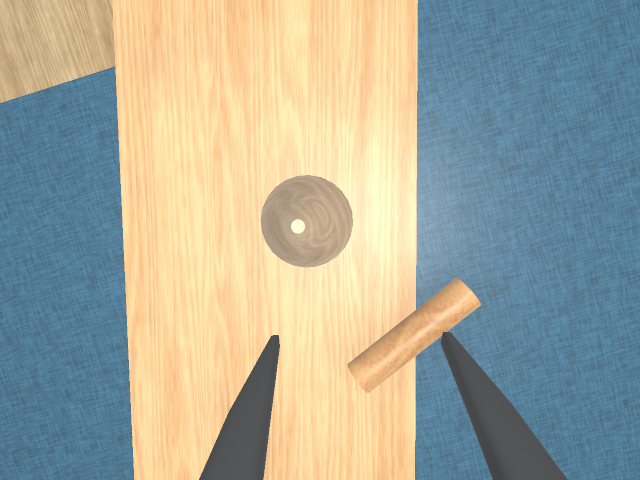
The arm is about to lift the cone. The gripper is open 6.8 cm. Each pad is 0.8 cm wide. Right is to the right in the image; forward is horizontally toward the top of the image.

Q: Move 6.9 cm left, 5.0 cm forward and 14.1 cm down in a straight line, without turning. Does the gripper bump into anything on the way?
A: Yes
